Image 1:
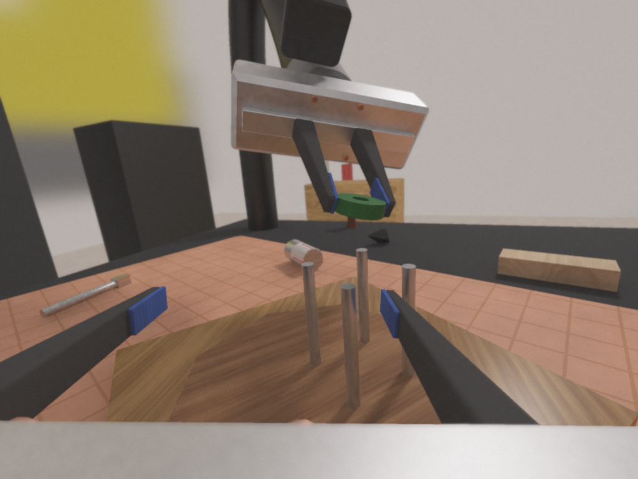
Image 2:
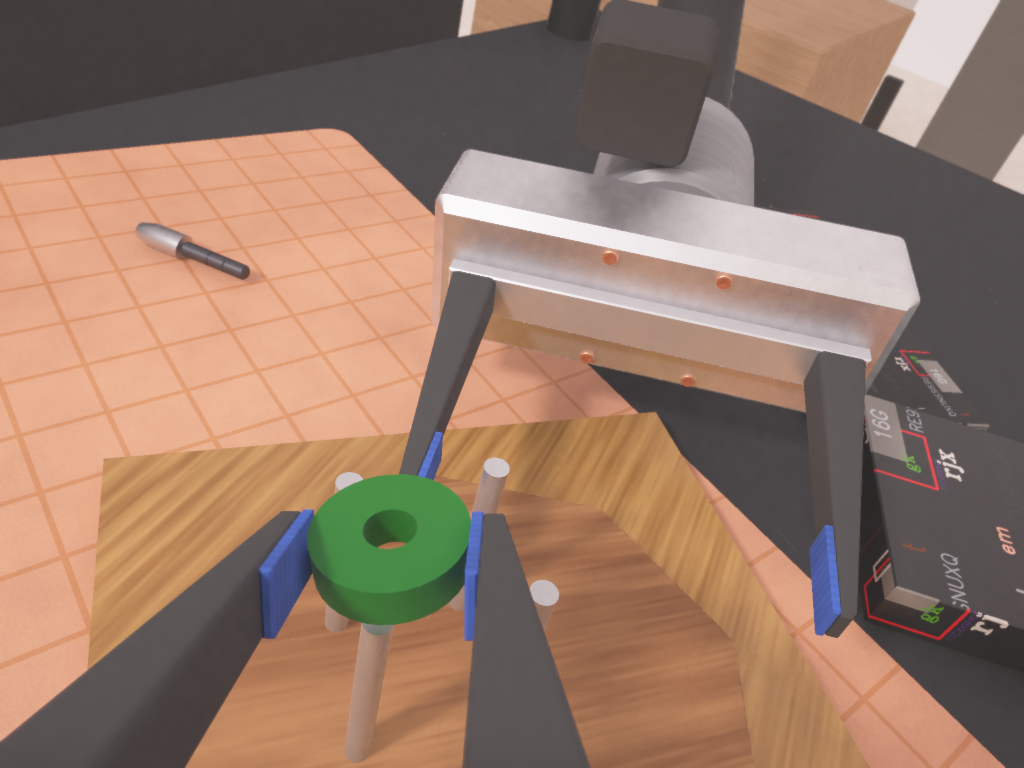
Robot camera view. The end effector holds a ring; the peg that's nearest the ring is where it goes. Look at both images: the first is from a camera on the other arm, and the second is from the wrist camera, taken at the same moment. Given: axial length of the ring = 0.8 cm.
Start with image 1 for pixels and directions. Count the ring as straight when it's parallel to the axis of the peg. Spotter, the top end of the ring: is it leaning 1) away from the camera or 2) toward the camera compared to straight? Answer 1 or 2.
2
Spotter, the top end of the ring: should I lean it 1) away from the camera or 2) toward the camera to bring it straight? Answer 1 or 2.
1
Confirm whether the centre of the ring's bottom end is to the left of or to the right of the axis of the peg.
left
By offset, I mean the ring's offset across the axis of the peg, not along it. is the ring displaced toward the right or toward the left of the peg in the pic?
toward the left
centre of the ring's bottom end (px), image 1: x=358, y=213
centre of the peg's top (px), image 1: x=361, y=249
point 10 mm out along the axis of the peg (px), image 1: x=361, y=232
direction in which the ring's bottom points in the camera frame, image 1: [-0.13, 0.94, 0.32]
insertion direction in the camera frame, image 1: [0.07, 0.96, 0.26]
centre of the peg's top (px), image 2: x=378, y=620
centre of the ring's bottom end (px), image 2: x=393, y=561
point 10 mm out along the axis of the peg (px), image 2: x=383, y=591
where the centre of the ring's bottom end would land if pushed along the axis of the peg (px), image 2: x=382, y=625
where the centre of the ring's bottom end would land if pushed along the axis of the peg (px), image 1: x=359, y=249
